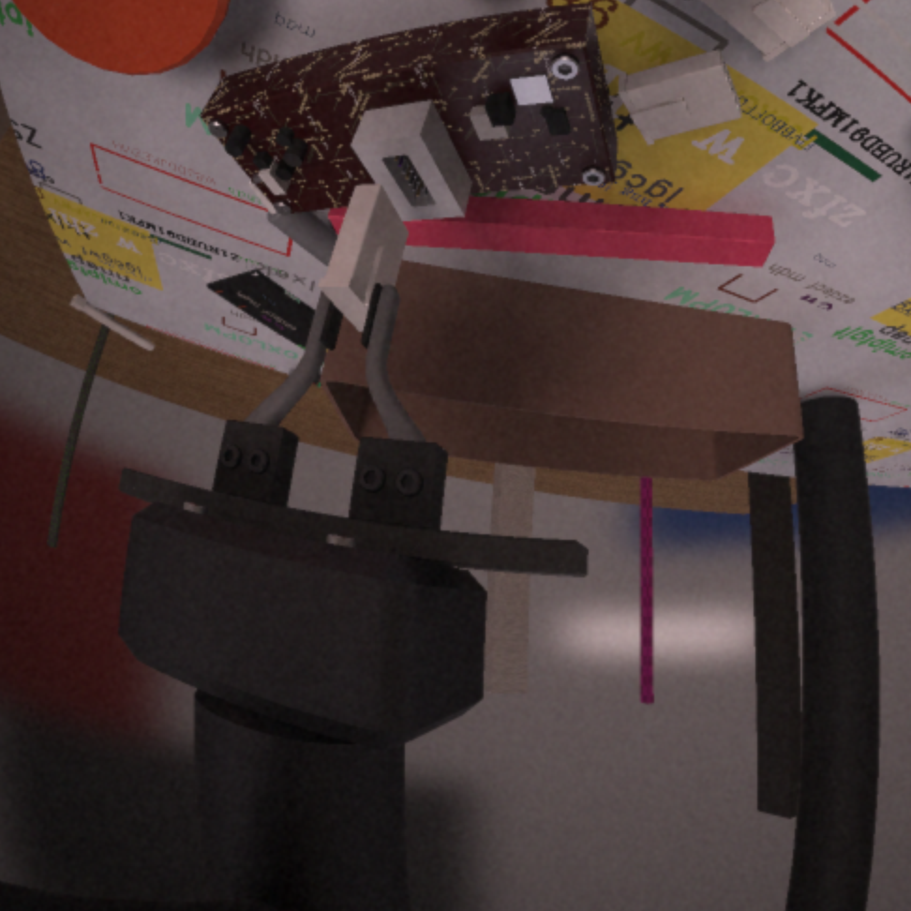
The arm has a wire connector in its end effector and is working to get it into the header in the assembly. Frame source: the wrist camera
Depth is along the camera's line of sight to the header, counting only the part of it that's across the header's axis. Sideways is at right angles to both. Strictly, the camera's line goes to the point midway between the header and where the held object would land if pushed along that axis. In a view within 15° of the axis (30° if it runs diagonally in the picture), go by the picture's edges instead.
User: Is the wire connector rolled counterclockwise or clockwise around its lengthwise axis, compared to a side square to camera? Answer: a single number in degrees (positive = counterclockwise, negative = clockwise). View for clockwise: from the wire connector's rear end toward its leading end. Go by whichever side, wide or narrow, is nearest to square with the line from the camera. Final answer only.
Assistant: 33
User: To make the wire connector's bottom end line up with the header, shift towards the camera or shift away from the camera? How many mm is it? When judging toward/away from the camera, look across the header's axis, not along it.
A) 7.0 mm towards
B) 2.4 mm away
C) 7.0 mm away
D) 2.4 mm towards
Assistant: B
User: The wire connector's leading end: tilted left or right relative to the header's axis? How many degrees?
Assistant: 0 degrees
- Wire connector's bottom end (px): (383, 209)
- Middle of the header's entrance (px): (409, 182)
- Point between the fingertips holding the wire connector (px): (361, 287)
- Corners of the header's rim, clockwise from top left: (380, 158), (407, 154), (437, 204), (412, 207)
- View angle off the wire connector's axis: 57 degrees
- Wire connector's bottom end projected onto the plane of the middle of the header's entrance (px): (395, 172)
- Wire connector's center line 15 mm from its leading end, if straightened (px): (368, 260)
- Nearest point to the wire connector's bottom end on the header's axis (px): (398, 219)
